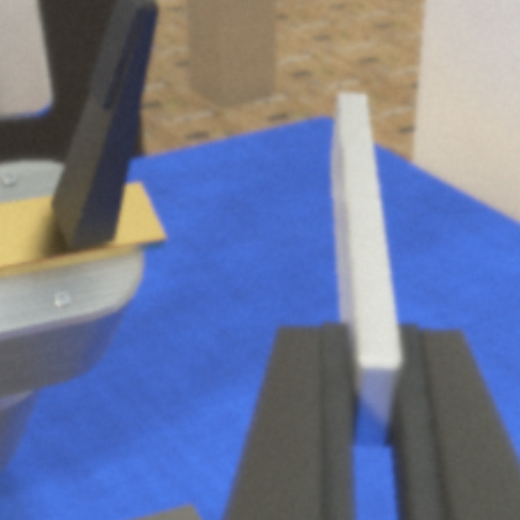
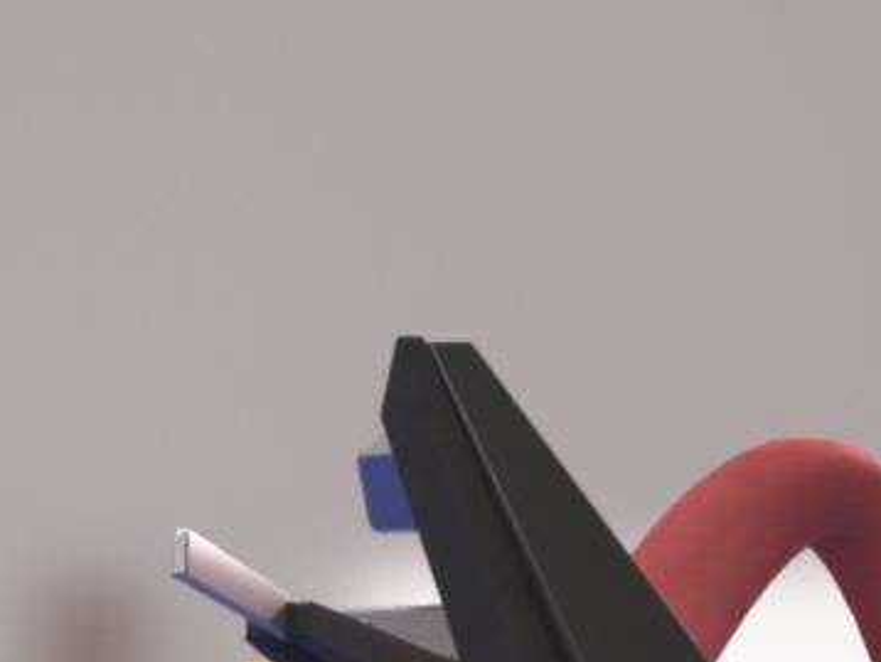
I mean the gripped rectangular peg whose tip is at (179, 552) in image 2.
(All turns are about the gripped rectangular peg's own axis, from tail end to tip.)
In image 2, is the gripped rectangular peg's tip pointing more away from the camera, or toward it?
Toward

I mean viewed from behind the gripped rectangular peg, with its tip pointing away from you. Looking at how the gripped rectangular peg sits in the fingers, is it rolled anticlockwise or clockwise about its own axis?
Clockwise
